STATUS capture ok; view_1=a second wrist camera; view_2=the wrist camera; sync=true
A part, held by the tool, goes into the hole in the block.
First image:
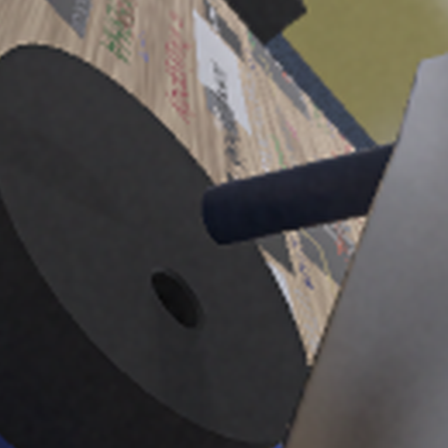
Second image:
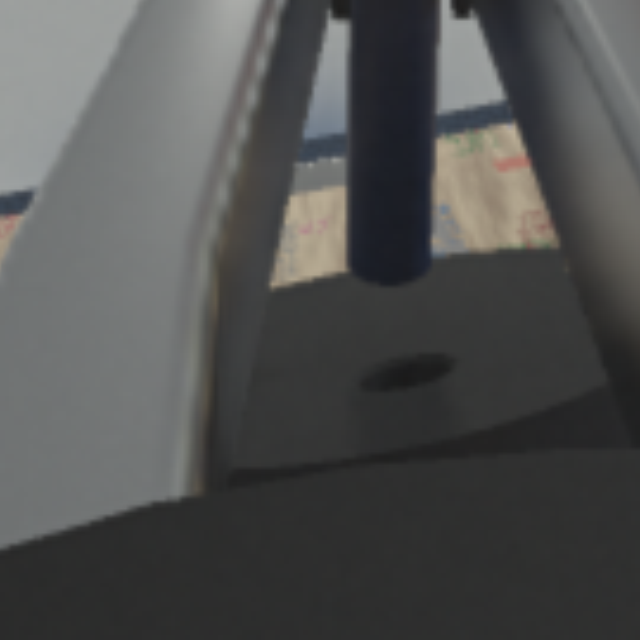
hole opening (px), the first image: [178, 297]
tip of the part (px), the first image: [219, 215]
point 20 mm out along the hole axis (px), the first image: [274, 223]
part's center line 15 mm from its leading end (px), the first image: [296, 198]
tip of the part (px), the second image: [388, 259]
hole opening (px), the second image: [403, 372]
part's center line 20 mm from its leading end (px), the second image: [391, 113]
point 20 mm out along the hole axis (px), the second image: [370, 196]
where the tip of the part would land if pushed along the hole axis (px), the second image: [403, 339]
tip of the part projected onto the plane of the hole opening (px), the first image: [177, 248]
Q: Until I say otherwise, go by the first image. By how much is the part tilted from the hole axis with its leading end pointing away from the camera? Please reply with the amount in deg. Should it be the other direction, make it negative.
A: 16
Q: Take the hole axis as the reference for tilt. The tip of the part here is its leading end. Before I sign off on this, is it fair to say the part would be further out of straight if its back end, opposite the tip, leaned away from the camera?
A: No
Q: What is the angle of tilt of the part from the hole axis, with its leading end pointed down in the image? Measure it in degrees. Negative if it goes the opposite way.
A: -21
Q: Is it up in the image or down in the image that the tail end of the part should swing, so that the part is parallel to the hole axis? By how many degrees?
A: 21° up
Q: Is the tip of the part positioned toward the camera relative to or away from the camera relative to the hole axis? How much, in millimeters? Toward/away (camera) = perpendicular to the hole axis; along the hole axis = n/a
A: 11.4 mm away
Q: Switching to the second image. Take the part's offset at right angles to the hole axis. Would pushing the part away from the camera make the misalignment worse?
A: Yes
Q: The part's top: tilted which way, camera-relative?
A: Toward the camera.
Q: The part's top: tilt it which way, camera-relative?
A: Away from the camera.
